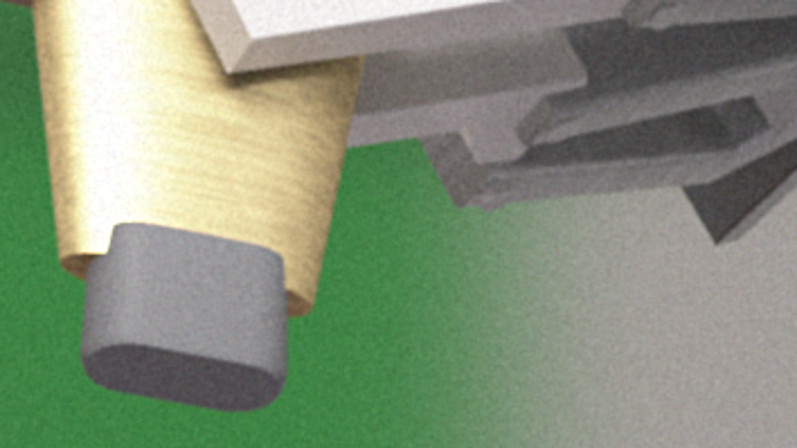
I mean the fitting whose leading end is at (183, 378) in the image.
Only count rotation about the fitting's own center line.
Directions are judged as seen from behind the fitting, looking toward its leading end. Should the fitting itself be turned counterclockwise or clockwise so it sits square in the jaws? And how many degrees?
counterclockwise, 6.5°
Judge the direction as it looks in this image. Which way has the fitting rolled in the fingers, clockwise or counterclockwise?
counterclockwise
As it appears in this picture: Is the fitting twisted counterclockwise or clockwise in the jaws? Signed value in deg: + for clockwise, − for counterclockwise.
-6.5
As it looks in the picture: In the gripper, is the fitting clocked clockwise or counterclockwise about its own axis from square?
counterclockwise
